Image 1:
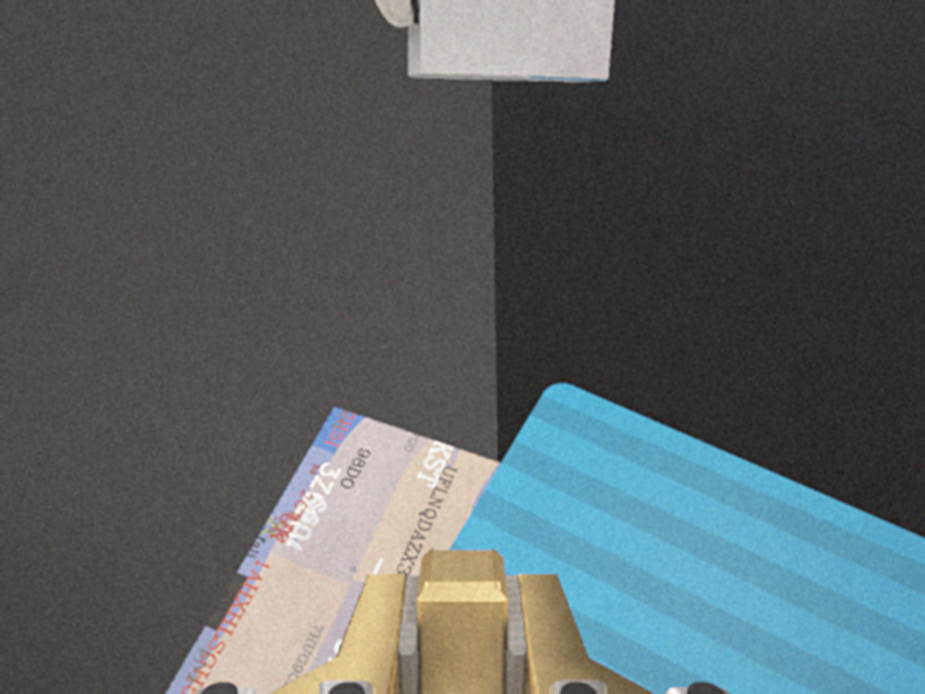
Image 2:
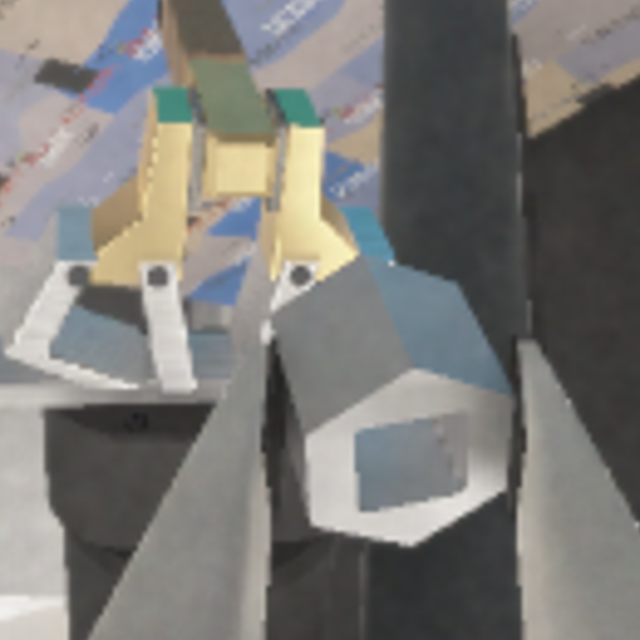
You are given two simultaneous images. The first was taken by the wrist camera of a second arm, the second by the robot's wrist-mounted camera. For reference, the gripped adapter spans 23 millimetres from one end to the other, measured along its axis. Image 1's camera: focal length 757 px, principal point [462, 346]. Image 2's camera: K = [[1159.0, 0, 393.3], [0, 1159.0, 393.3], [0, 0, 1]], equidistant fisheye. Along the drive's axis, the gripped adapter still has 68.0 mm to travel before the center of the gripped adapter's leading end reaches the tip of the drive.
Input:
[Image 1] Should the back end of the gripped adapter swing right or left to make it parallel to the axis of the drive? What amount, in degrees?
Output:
1.4° left
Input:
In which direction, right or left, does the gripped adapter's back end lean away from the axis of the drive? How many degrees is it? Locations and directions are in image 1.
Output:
1.4° right
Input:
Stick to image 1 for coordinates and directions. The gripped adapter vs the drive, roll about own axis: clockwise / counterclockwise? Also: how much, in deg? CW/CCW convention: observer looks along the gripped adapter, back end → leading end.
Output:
10.0° counterclockwise
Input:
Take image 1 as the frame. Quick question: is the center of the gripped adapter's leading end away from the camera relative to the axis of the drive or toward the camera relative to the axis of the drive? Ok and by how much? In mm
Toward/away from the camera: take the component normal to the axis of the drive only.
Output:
5.9 mm away
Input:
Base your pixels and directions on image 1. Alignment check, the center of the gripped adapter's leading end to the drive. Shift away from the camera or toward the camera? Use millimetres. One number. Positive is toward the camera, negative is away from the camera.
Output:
5.9
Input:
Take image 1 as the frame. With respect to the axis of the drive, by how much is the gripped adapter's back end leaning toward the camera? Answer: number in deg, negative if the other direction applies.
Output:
5.0
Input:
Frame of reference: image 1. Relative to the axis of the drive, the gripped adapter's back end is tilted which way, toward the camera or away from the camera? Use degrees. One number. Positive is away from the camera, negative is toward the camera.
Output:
-5.0
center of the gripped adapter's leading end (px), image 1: [503, 79]
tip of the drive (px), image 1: [462, 565]
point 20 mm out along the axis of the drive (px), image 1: [462, 436]
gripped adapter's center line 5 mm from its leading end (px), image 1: [505, 38]
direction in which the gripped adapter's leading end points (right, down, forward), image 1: [-0.02, 0.95, 0.32]
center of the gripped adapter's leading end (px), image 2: [364, 342]
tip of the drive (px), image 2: [242, 169]
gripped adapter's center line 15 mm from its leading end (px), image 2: [395, 419]
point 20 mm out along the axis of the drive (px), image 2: [259, 217]
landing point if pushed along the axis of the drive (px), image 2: [276, 139]
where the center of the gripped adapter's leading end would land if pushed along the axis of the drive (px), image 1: [497, 545]
